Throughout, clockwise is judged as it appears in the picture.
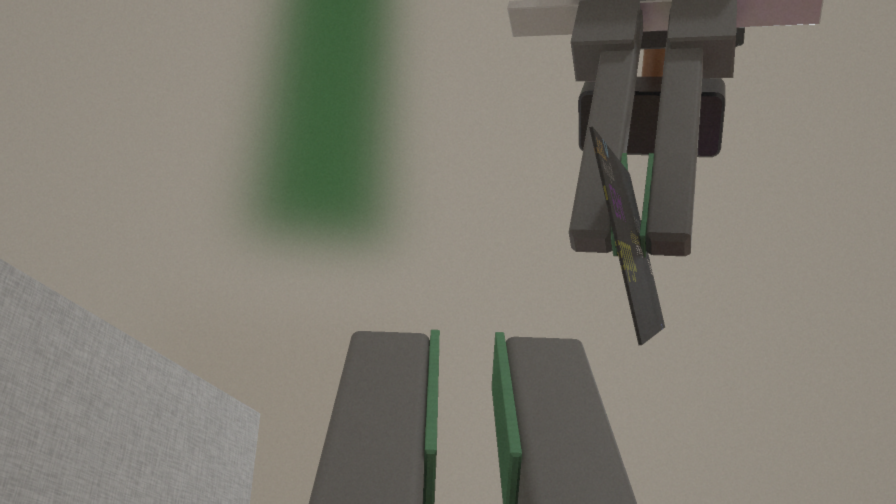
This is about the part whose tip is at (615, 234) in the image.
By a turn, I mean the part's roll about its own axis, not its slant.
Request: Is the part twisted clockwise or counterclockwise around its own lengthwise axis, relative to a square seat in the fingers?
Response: Counterclockwise
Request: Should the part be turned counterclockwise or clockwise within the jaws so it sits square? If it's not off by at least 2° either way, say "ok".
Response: Clockwise
